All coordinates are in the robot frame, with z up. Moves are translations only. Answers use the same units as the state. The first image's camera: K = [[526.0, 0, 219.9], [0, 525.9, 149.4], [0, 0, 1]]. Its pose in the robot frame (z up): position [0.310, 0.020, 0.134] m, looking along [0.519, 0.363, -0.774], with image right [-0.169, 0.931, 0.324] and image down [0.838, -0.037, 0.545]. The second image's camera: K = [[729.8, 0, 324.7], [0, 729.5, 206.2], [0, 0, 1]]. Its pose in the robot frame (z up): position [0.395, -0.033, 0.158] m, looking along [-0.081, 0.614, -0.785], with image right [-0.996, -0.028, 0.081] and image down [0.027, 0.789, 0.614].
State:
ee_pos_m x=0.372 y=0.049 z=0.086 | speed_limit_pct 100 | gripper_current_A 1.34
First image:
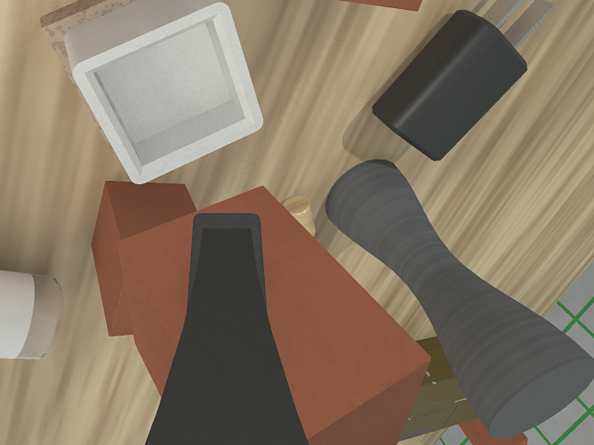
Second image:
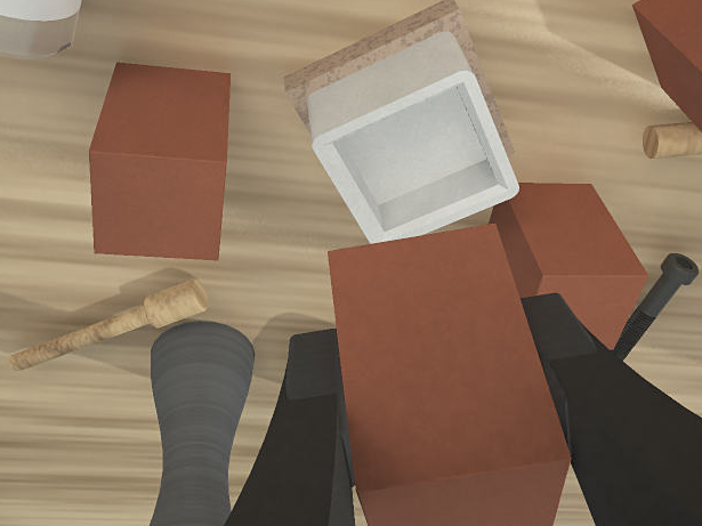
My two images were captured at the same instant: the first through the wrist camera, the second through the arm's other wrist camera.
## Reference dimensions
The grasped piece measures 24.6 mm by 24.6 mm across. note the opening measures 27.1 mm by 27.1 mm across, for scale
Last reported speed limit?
100%
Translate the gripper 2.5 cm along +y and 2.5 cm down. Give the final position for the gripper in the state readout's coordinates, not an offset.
x=0.372 y=0.074 z=0.061
